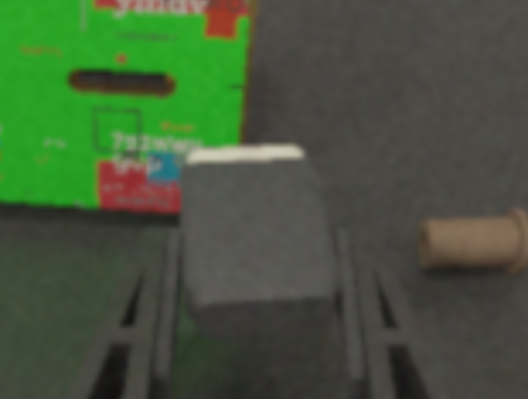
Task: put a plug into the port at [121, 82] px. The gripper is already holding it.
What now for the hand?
Swing the plug's tail end 5 degrees left, pivoting on its tip. Turn it 4 degrees clockwise, as seen from its tail end. Shift the plug 27.2 mm left and 4.6 mm to the near side. Then slide it straight in.
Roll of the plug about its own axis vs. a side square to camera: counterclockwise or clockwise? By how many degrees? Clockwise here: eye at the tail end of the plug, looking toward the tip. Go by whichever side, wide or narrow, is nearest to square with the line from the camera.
6 degrees clockwise
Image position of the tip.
(245, 160)
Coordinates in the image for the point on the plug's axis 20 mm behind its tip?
(253, 224)
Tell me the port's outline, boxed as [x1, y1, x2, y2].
[66, 67, 176, 98]
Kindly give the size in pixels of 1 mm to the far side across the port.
4.0
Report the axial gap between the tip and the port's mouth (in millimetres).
16.2
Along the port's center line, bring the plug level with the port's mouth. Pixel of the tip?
(245, 115)
